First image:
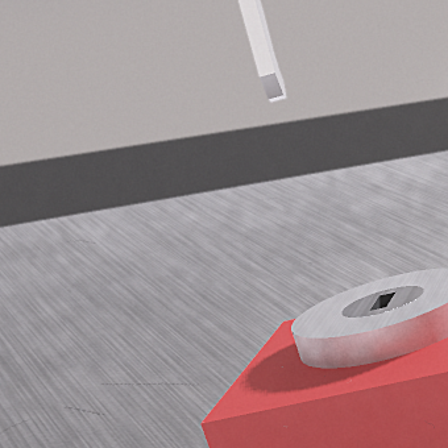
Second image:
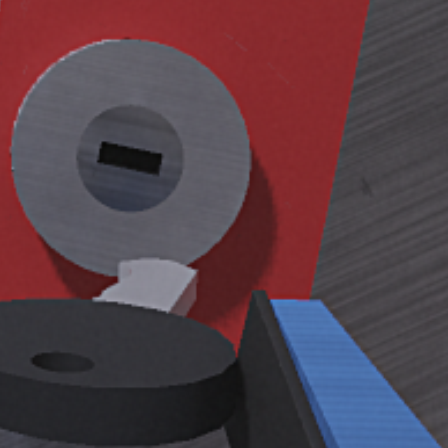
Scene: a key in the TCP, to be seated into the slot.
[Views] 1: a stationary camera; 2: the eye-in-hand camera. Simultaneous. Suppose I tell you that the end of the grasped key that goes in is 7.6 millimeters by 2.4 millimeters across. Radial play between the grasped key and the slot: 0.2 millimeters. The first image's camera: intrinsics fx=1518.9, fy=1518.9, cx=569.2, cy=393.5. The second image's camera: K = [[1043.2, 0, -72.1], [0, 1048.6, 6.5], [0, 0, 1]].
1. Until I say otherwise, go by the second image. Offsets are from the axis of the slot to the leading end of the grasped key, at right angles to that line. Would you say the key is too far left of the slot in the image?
Yes

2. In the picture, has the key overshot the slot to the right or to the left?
It has overshot to the left.

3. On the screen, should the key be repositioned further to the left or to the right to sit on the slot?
It should be repositioned further to the right.

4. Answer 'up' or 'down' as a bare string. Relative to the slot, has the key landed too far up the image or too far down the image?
down

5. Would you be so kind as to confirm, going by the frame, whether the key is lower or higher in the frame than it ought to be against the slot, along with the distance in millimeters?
Lower, 6.5 mm

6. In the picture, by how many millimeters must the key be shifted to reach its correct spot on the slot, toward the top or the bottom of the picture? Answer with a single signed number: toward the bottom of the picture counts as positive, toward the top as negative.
-6.5 mm

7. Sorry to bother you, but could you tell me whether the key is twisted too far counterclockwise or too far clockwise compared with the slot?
Counterclockwise

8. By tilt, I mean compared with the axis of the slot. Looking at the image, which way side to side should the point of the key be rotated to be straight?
Left

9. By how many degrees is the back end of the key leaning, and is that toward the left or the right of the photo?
19°, toward the left.
